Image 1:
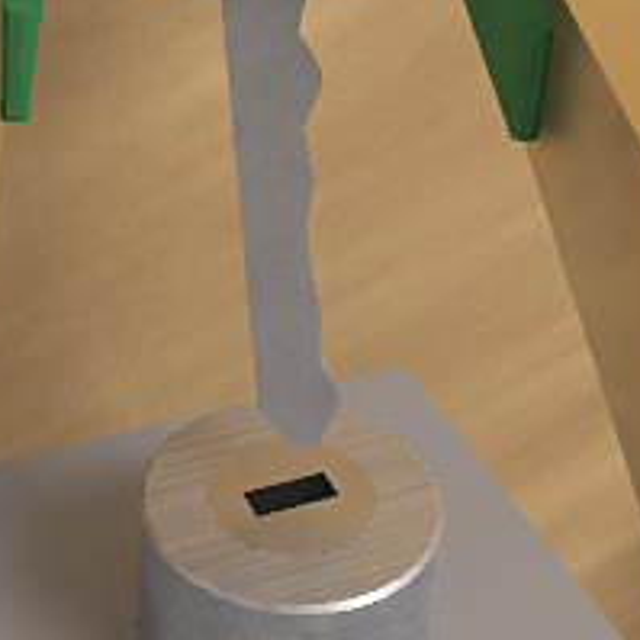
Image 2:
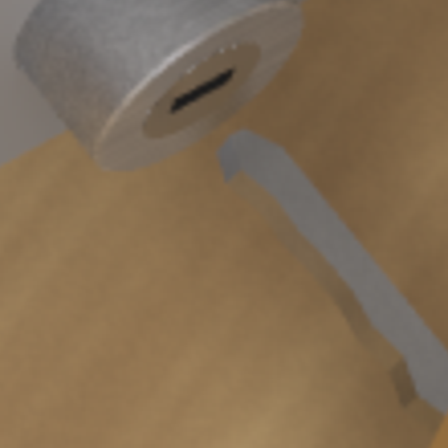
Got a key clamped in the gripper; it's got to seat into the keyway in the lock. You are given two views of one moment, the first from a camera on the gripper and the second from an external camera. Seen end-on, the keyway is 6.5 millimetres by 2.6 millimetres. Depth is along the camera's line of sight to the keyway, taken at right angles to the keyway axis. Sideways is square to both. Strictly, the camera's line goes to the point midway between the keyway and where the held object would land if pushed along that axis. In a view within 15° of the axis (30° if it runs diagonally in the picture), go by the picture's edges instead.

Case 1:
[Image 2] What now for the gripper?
Tilt the key's tail end 8 degrees closer to the camera, pivoting on its tip. Turn it 21 degrees counterclockwise, as seen from its tail end. Shift the key 0.7 mm right. Then guide it straight in.
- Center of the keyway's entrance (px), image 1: (290, 494)
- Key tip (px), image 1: (304, 433)
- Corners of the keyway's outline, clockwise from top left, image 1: (242, 493), (323, 472), (339, 496), (256, 517)
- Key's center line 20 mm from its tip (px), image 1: (283, 178)
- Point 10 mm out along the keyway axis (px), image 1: (296, 379)
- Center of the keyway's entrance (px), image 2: (201, 90)
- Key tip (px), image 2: (230, 139)
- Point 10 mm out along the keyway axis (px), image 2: (272, 178)
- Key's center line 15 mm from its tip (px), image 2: (341, 277)
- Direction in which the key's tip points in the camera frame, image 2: [-0.58, -0.77, 0.28]
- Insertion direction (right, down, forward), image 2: [-0.53, -0.75, 0.41]
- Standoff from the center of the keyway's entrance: 5.2 mm
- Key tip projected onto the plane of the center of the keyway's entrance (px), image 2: (194, 94)
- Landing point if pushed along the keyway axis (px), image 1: (301, 492)

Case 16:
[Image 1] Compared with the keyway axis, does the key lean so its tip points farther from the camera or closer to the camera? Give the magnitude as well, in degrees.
4 degrees closer
